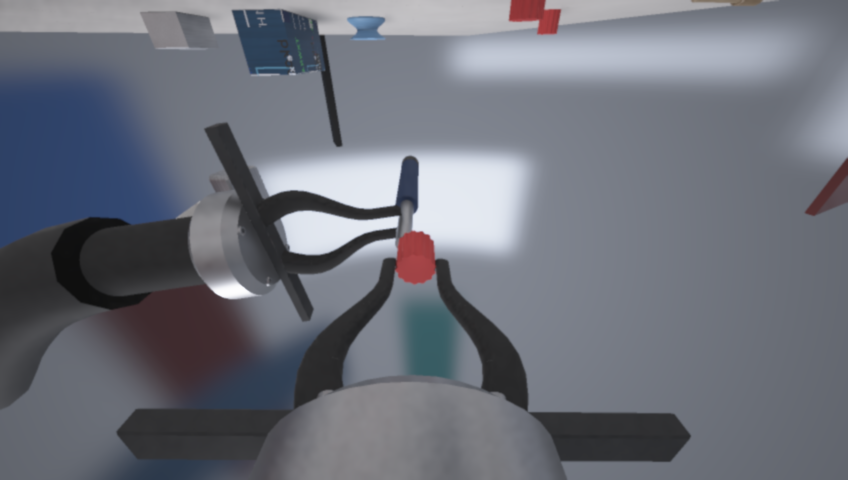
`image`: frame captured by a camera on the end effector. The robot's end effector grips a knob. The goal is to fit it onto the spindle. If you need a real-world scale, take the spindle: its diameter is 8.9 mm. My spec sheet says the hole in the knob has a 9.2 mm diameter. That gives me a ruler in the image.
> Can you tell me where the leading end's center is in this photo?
(416, 245)

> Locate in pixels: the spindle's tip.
(403, 243)

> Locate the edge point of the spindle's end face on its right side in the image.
(412, 244)

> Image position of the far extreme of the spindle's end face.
(403, 250)

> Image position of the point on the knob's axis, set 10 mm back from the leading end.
(415, 257)

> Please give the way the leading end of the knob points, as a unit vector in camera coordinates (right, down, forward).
[-0.02, -0.60, 0.80]

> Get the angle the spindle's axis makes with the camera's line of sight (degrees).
33°

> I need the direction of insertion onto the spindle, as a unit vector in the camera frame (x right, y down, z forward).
[-0.01, -0.54, 0.84]

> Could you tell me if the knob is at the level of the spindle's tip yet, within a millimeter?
yes

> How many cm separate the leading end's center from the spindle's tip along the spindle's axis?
0.09 cm

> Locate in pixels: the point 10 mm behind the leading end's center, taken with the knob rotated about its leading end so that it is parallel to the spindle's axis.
(415, 256)

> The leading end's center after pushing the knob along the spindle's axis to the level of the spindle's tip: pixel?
(416, 244)

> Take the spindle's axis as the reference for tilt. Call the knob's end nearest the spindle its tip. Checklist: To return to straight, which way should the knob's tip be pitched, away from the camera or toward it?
The tip should be pitched 4° away from the camera.

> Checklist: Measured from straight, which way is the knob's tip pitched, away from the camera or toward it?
The tip is pitched 4° toward the camera.
